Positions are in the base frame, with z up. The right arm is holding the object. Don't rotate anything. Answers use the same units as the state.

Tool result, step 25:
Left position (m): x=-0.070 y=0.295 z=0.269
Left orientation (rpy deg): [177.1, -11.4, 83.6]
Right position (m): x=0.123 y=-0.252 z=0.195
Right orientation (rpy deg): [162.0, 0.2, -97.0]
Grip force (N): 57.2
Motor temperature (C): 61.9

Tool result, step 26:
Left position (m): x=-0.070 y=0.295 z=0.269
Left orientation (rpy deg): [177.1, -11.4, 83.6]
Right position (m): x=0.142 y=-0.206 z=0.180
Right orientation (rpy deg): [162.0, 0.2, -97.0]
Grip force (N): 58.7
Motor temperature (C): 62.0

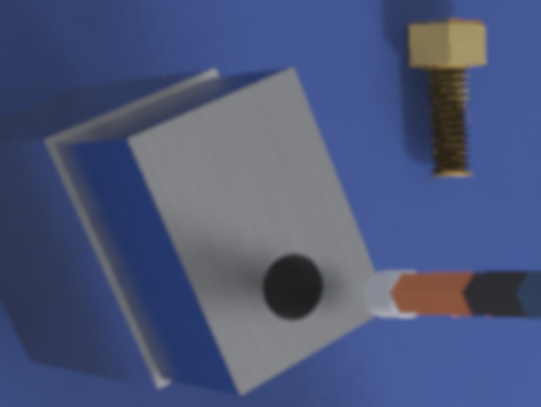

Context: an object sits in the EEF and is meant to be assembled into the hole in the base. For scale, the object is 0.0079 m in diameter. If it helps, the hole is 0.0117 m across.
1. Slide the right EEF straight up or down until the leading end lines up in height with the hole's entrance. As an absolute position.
x=0.142 y=-0.206 z=0.171
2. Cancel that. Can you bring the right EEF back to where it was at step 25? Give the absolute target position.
x=0.123 y=-0.252 z=0.195
